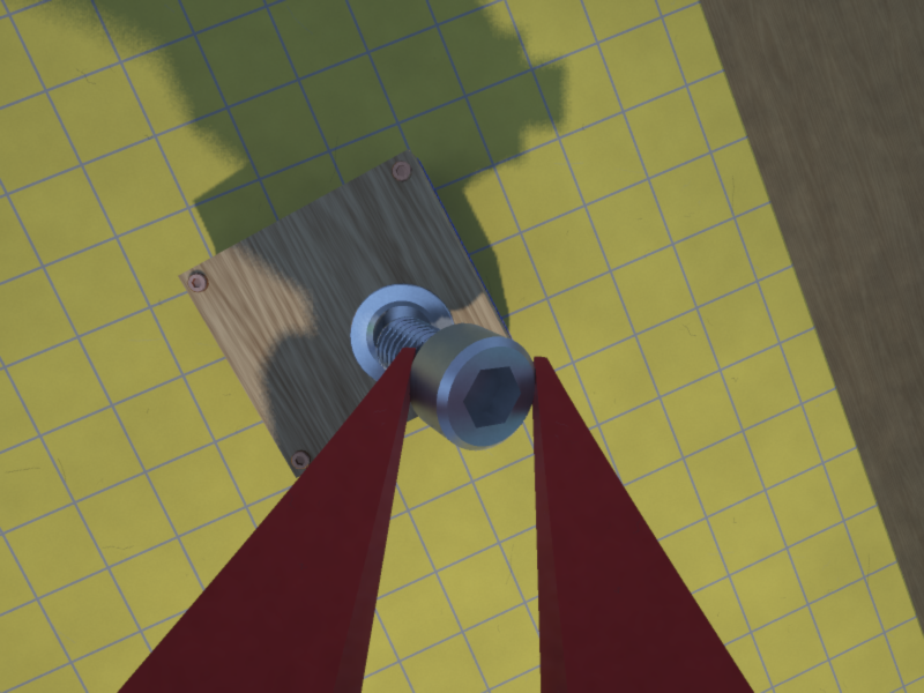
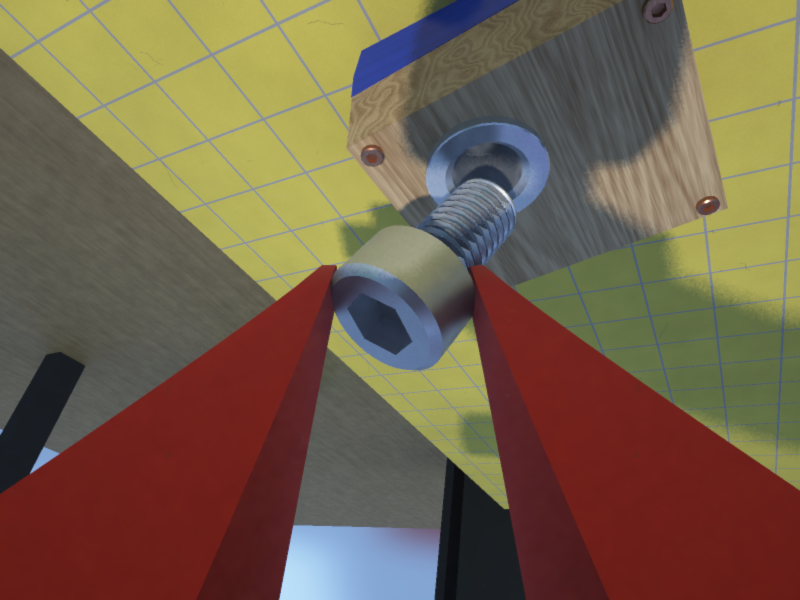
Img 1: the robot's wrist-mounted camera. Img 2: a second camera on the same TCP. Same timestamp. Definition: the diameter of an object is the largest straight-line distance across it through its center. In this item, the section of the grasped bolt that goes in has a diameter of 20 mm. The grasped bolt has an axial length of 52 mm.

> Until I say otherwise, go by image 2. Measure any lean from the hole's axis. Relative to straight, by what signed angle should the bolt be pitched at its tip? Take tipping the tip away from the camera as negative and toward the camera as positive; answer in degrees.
+13°
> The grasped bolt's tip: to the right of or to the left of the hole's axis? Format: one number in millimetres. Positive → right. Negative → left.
-1.8
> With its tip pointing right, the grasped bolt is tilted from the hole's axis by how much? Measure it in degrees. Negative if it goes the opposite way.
31
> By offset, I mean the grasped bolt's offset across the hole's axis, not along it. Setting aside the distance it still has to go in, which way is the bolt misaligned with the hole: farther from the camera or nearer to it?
Nearer
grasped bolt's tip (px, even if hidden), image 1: (402, 345)
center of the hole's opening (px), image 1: (402, 337)
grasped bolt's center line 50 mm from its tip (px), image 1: (487, 394)
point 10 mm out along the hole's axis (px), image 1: (398, 341)
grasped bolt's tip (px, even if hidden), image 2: (486, 208)
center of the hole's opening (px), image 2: (487, 177)
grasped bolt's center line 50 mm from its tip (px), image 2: (384, 318)
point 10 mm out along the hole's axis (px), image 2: (491, 199)
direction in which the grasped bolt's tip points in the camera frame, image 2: [0.55, -0.59, 0.59]
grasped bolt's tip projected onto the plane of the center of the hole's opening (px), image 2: (481, 176)
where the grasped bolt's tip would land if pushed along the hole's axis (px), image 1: (407, 338)
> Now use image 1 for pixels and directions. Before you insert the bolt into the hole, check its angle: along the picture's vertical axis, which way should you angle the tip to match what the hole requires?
Down
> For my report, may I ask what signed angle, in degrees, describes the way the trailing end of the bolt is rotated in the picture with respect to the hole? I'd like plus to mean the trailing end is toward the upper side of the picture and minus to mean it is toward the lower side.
-6°
